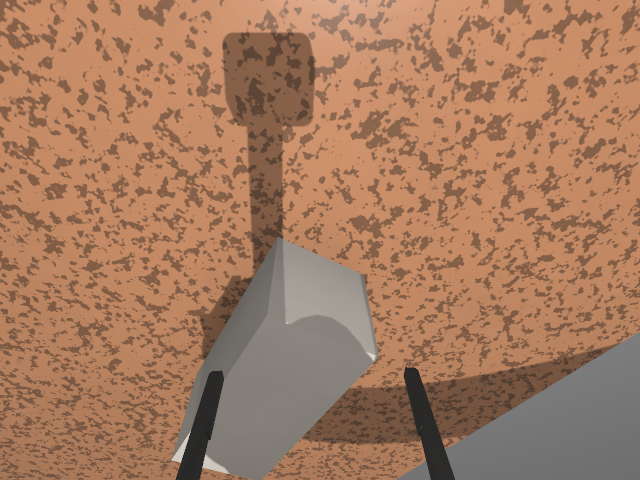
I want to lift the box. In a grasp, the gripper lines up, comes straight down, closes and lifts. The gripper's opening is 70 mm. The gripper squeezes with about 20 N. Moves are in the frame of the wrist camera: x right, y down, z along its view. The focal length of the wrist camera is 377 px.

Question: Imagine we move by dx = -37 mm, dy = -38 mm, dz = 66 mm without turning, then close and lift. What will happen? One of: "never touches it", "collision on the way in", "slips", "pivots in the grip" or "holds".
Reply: slips

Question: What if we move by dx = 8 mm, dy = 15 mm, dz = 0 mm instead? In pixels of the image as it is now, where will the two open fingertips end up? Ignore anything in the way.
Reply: (243, 413) and (424, 410)

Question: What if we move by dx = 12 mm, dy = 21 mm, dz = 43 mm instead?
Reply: (269, 387) and (409, 384)

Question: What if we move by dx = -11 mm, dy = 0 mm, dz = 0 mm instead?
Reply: (195, 374) and (376, 371)

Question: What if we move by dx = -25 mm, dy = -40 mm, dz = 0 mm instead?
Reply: (157, 271) and (339, 269)
